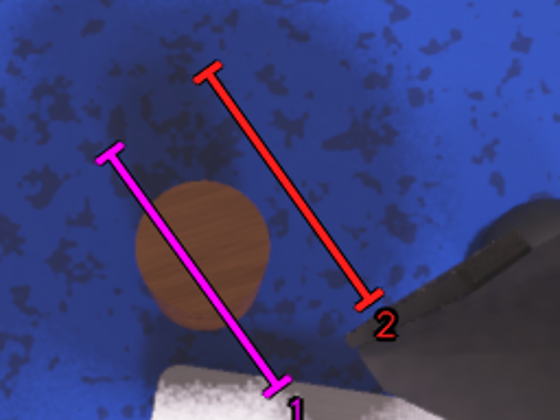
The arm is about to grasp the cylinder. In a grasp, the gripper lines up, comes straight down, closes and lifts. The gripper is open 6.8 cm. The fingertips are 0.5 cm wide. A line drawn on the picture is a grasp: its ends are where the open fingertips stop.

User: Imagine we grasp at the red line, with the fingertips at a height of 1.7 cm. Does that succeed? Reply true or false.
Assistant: false
